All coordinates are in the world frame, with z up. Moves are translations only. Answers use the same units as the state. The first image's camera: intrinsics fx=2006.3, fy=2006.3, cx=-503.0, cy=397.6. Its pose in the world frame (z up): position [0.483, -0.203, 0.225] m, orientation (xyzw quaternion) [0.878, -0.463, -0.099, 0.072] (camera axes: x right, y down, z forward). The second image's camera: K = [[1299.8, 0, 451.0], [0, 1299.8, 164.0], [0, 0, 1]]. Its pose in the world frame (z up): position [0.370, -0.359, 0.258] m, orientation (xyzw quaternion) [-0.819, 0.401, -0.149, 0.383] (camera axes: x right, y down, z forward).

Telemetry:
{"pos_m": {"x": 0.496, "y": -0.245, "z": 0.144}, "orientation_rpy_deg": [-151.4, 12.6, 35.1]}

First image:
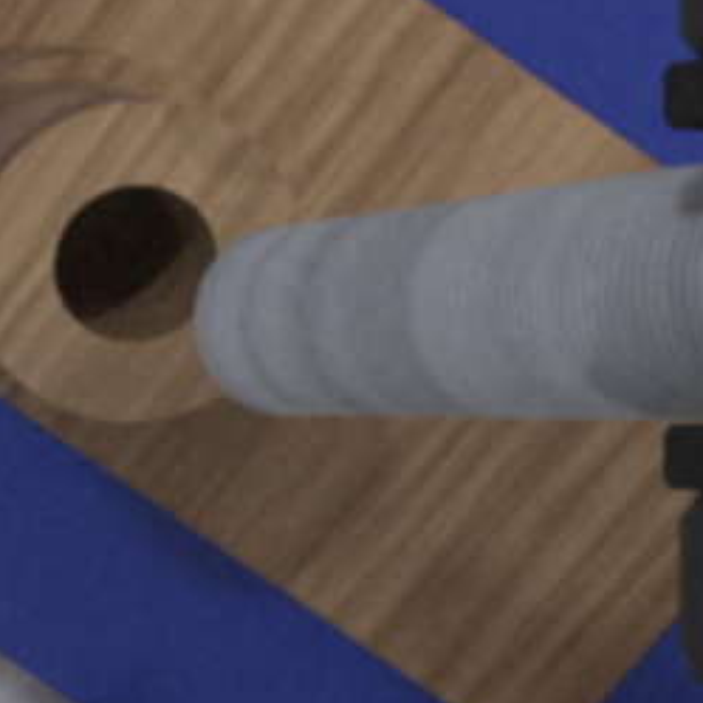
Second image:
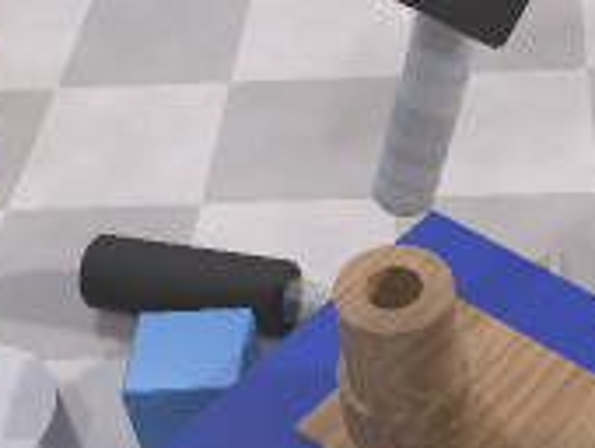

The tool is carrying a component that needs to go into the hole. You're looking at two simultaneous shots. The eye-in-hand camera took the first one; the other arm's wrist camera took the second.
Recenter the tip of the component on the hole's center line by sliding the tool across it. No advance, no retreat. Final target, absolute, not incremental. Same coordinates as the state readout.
{"x": 0.494, "y": -0.242, "z": 0.144}
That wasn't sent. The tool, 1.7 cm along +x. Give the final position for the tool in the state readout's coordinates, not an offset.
{"x": 0.513, "y": -0.245, "z": 0.144}
